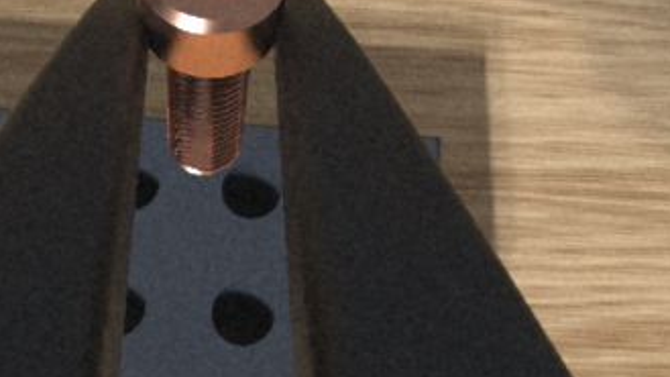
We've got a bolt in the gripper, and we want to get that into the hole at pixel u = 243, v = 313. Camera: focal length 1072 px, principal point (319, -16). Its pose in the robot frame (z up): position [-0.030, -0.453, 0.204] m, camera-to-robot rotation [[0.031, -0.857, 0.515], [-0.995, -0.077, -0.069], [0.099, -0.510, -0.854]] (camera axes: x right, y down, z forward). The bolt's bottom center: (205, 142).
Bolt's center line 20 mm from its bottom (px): (208, 68)
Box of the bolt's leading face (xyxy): [168, 110, 241, 175]
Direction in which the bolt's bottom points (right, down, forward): [-0.11, 0.56, 0.82]

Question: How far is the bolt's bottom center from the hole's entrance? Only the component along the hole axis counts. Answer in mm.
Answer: Can't tell exactly from nearly end-on: roughly 36 to 55 mm. A side view would help.
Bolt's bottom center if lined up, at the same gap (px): (256, 229)
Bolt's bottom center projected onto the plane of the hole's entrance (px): (203, 241)

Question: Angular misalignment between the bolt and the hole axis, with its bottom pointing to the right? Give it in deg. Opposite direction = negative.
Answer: 0

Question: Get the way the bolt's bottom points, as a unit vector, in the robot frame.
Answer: [-0.05, 0.01, -1.00]

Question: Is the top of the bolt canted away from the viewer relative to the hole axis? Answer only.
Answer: Yes

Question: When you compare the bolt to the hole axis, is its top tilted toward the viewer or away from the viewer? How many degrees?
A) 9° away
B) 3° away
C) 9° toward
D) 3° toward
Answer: B

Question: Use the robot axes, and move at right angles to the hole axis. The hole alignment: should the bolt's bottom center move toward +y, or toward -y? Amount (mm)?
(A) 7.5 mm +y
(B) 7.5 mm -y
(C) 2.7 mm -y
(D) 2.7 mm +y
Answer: B

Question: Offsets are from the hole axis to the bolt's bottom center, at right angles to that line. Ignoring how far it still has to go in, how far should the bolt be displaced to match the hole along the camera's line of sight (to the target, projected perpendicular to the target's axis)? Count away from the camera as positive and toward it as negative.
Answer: -11.3 mm

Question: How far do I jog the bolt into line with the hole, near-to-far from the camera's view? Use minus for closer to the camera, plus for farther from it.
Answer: -11.3 mm

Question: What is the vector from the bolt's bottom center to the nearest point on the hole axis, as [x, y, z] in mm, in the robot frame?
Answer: [-11.3, -7.5, 0.0]
